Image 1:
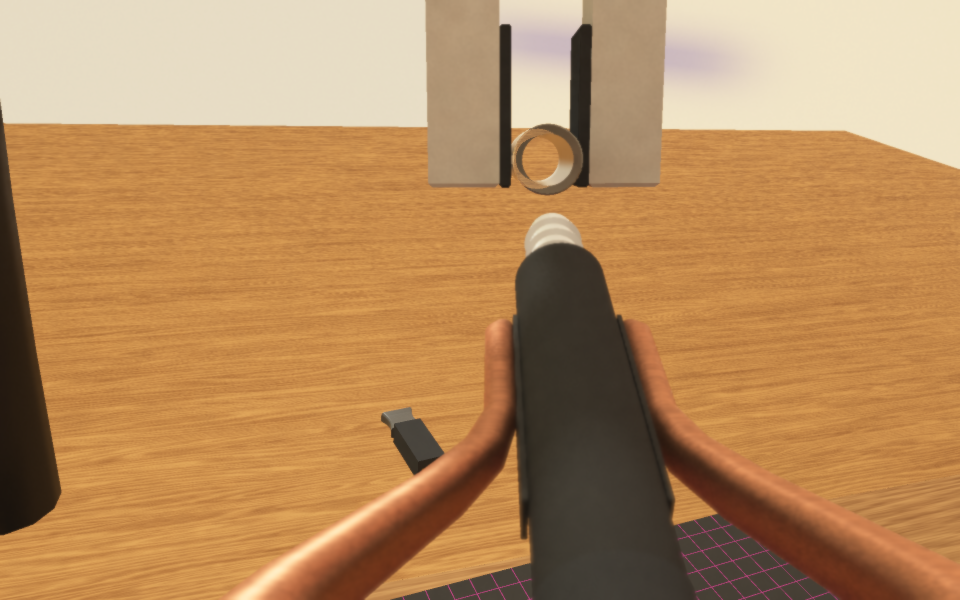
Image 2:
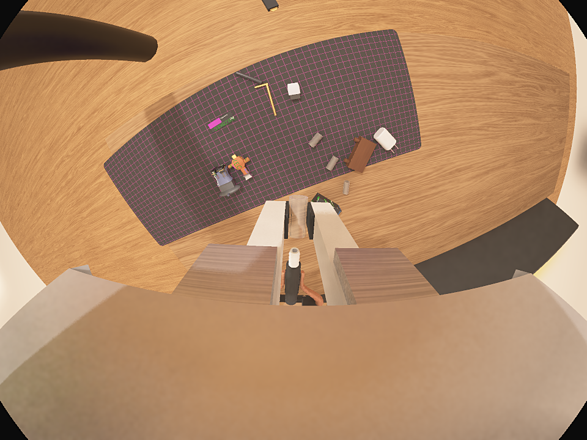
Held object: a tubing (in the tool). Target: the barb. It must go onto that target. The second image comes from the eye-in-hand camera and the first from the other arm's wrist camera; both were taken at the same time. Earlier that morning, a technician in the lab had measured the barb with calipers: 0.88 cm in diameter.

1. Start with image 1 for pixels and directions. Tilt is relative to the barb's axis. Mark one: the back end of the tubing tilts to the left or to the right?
left
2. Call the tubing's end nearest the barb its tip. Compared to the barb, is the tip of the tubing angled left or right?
Right.
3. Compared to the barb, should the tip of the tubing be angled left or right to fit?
Left.
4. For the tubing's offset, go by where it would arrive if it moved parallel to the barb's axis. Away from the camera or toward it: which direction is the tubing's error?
Toward the camera.
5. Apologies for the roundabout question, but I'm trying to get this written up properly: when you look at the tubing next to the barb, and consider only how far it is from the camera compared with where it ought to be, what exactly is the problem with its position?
It's too close to the camera
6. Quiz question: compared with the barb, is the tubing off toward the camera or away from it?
Toward it
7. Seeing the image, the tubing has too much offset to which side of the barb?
The right
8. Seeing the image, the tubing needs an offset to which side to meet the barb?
The left
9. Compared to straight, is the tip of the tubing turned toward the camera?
Yes
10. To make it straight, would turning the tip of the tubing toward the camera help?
No
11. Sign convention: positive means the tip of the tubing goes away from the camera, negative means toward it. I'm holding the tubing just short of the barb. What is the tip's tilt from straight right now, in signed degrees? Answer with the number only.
-18
